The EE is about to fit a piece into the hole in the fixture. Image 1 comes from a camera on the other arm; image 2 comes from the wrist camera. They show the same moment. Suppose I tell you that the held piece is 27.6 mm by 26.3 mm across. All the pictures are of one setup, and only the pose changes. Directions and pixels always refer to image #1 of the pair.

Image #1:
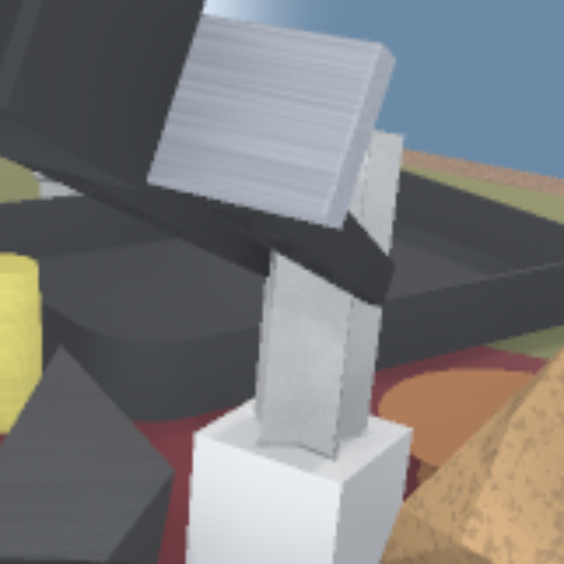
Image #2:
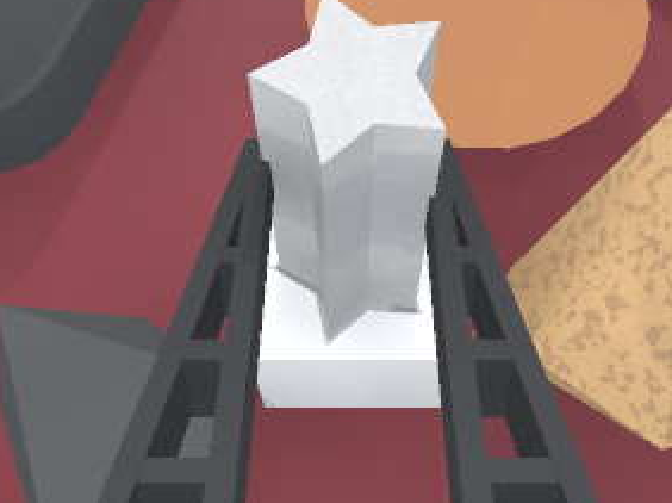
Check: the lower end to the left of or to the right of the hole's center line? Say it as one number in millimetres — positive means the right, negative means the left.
0
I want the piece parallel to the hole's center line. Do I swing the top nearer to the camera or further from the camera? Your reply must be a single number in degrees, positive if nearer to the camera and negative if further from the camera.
0

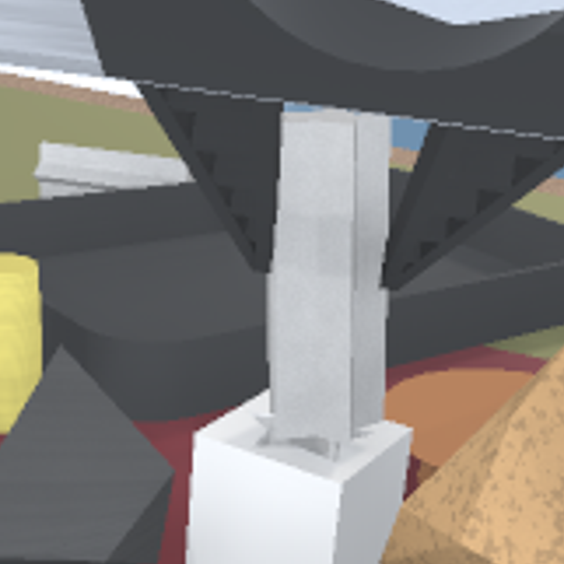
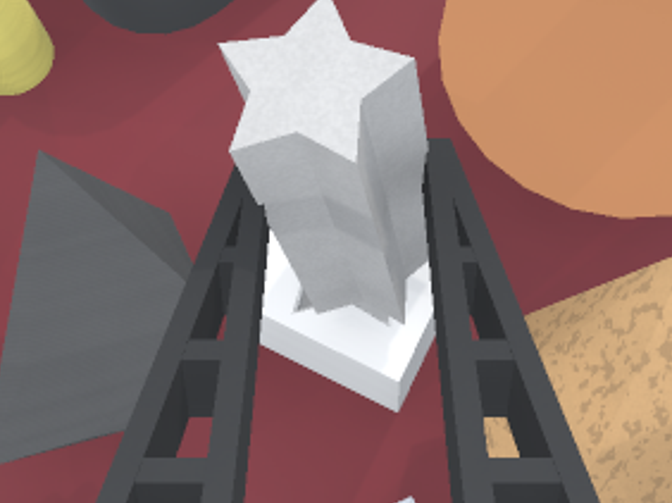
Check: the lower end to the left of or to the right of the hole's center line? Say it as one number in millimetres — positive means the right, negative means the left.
4
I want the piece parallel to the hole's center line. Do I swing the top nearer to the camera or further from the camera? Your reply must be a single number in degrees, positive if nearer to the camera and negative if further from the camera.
3

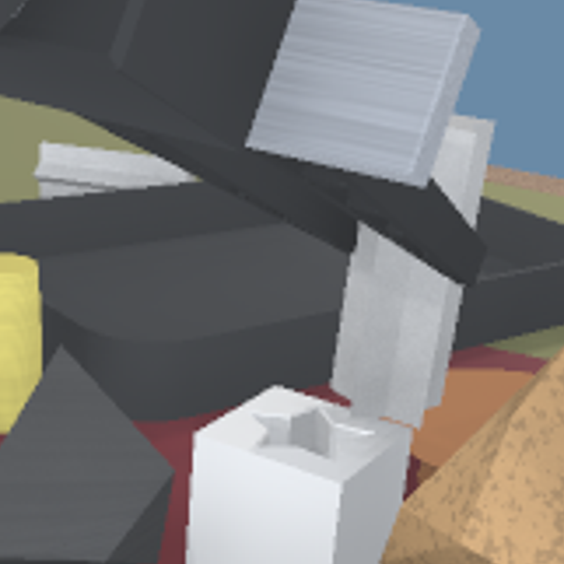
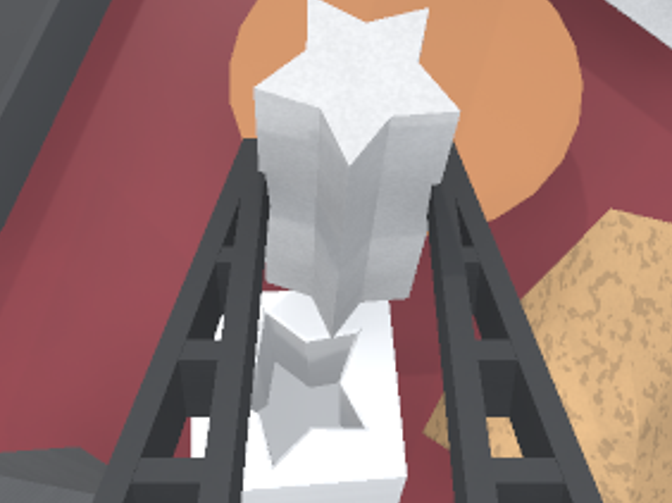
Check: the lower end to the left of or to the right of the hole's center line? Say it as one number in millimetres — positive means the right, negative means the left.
18
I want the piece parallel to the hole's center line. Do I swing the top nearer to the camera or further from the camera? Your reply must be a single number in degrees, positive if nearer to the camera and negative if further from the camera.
-1
